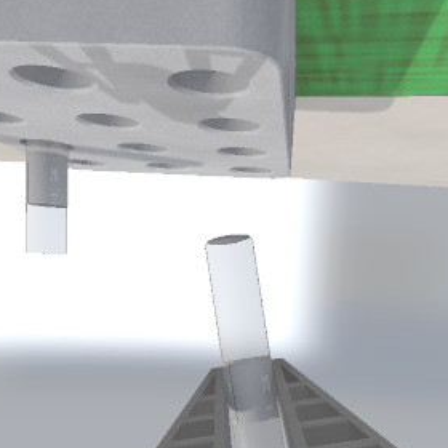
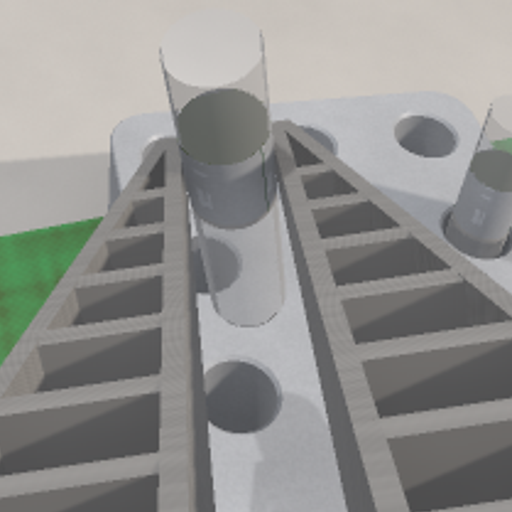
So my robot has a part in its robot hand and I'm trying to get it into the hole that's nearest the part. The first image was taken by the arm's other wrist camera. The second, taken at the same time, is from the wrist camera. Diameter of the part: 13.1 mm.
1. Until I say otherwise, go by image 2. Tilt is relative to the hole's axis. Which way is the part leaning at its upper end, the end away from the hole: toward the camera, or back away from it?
Toward the camera

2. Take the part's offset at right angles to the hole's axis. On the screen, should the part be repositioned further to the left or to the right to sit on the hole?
It should be repositioned further to the right.

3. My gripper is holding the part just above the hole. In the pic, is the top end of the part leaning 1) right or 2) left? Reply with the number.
2

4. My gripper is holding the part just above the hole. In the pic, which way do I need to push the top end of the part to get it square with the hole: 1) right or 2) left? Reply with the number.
1

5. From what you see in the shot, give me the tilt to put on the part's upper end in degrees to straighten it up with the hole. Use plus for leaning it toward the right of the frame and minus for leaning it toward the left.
9°
